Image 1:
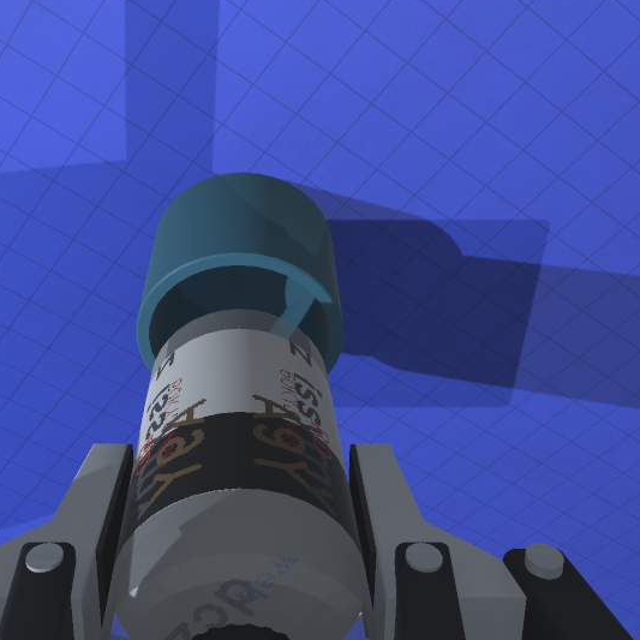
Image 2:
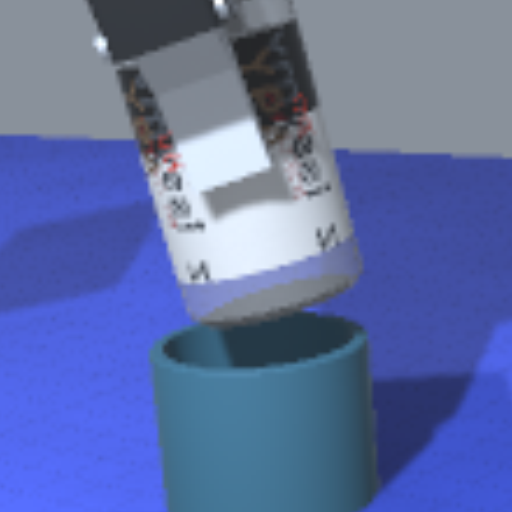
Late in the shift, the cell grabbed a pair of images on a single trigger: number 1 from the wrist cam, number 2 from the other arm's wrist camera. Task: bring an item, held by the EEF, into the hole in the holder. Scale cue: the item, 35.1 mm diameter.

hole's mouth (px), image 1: (239, 339)
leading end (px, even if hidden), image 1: (239, 381)
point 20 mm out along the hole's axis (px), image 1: (236, 412)
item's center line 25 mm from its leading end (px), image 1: (239, 465)
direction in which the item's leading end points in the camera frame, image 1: [-0.03, -0.35, 0.93]
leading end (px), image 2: (278, 300)
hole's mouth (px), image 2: (258, 340)
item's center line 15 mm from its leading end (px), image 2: (257, 226)
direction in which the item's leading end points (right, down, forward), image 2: [0.26, 0.93, 0.25]
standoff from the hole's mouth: 0.008 m
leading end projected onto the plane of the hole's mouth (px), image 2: (281, 338)
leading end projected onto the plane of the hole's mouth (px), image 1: (240, 355)
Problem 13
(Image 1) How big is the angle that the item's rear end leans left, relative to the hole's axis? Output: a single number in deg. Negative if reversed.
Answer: -1.3
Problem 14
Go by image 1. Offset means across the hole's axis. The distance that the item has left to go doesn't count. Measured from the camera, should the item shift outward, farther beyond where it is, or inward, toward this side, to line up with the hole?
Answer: Inward
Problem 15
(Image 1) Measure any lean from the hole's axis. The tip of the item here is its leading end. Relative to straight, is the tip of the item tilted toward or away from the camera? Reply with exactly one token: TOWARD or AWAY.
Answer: AWAY
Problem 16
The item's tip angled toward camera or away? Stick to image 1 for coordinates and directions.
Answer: away
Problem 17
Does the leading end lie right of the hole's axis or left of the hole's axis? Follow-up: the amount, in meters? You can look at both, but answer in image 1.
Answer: 0.000 m
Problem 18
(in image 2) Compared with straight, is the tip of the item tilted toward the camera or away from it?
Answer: The tip is tilted 2.6° toward the camera.
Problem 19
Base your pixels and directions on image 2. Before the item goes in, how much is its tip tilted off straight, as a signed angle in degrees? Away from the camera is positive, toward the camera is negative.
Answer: -2.6°
